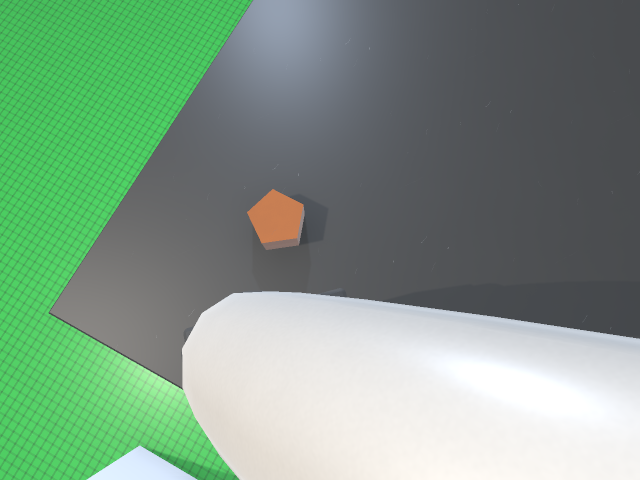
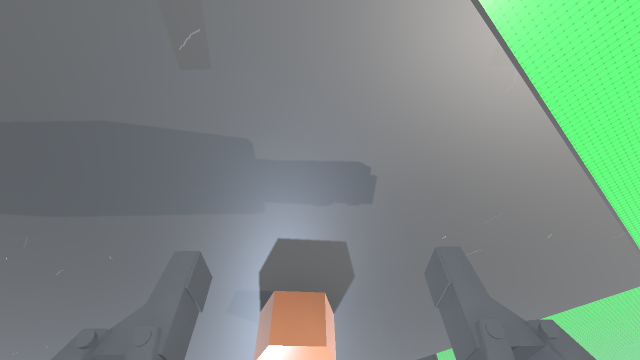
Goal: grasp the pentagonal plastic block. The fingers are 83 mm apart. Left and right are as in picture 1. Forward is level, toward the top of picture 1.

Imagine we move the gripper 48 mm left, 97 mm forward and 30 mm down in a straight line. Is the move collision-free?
No.
